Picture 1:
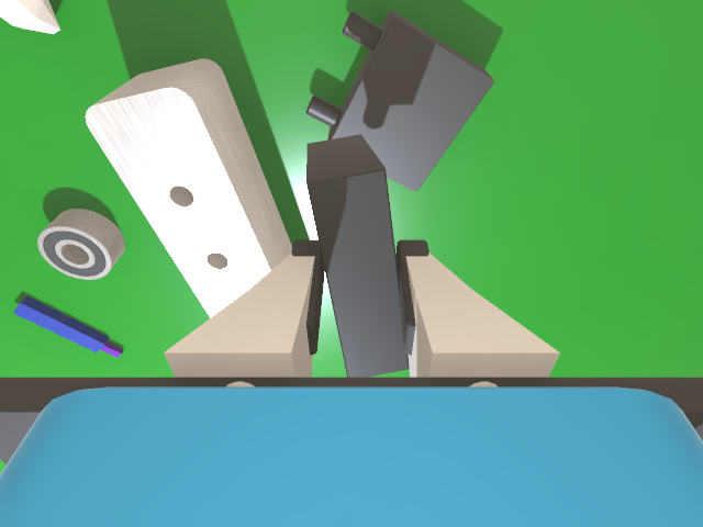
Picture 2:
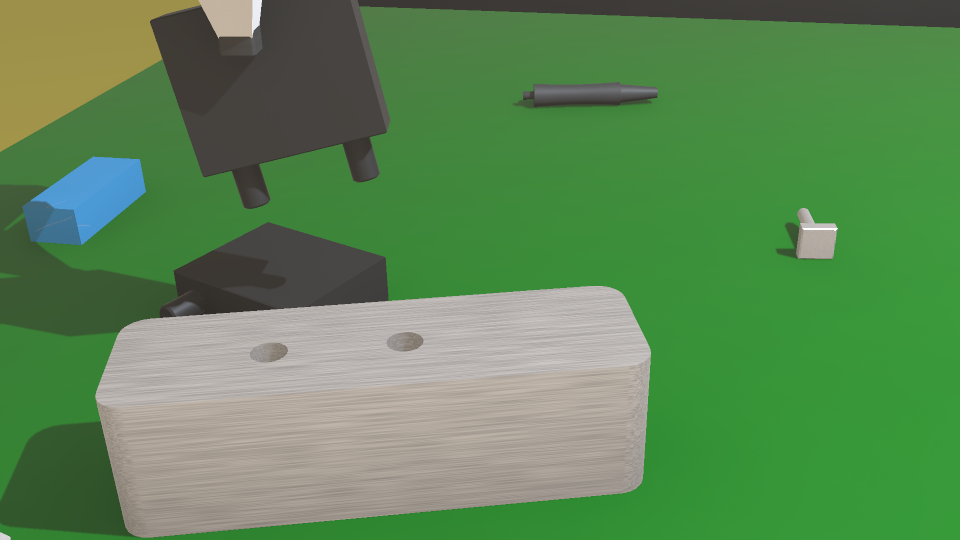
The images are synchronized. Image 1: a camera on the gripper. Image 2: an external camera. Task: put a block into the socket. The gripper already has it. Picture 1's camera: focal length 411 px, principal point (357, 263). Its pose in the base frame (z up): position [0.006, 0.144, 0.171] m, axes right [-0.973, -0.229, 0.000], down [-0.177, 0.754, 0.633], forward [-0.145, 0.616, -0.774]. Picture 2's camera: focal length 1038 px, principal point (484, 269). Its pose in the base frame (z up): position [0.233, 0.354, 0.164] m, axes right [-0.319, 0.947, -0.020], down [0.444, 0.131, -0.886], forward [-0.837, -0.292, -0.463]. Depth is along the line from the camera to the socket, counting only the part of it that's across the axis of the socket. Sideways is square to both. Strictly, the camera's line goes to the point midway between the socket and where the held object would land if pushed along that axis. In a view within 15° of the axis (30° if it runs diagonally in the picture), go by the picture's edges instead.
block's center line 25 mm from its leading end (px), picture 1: (351, 236)
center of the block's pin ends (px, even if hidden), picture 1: (345, 208)
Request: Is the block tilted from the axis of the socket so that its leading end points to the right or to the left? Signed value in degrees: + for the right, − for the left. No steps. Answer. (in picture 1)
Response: -1
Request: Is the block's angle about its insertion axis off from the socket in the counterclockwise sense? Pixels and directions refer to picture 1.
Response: No.
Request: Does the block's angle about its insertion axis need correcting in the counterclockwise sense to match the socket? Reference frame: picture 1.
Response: Yes.
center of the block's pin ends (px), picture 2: (312, 191)
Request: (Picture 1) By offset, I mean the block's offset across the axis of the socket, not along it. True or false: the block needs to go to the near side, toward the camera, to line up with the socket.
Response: False
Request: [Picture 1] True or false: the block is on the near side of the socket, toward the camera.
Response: True
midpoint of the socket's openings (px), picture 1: (200, 230)
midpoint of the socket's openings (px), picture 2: (337, 346)
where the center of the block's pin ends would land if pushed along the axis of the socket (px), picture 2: (316, 237)
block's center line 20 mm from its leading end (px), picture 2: (291, 123)
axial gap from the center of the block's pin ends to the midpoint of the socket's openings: 14.4 mm
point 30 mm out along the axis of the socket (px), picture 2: (326, 233)
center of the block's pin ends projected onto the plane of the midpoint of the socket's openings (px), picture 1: (346, 188)
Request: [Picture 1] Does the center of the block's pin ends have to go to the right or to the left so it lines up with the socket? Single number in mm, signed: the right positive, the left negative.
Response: -47.8
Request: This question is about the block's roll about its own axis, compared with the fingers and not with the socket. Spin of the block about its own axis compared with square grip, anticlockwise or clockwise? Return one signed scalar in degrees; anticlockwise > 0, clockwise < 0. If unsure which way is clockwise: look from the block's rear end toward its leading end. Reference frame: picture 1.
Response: 9
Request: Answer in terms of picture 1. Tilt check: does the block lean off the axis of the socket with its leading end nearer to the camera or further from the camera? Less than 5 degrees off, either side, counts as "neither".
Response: further
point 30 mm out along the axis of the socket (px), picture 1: (175, 280)
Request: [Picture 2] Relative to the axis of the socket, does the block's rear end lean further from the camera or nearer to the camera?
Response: further
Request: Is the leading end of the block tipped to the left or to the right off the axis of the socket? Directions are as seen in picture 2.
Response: right
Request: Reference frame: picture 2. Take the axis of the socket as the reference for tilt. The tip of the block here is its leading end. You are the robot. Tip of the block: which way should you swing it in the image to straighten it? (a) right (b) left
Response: b
